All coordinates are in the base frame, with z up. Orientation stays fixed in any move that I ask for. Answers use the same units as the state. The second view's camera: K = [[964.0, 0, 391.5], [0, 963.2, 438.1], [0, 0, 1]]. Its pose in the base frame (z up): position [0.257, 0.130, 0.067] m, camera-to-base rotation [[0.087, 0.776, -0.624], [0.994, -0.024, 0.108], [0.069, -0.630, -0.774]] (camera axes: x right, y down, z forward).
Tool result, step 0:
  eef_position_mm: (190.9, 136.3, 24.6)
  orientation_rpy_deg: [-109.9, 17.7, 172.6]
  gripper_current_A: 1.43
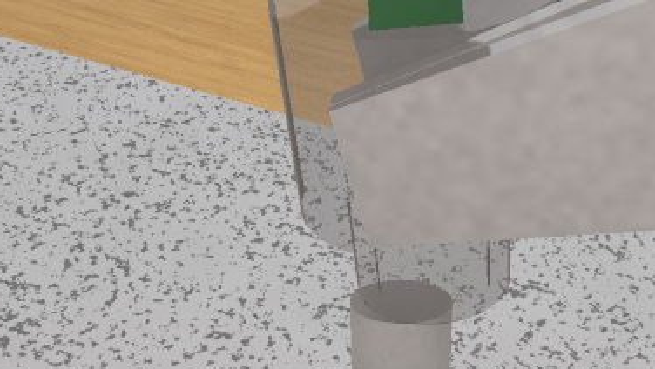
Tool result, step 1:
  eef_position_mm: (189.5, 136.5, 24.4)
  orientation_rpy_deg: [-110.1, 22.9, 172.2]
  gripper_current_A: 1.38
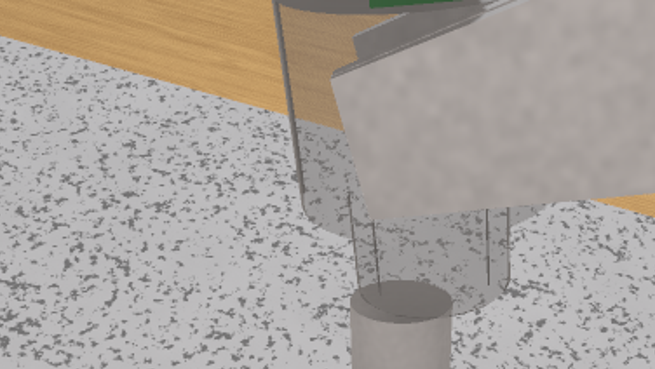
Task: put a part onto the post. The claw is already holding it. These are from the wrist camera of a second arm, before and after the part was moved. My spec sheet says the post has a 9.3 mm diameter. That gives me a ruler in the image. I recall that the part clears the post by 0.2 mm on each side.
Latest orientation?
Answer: [-110.1, 22.9, 172.2]
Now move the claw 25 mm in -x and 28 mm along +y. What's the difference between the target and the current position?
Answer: (-25.0, 28.0, 0.0)
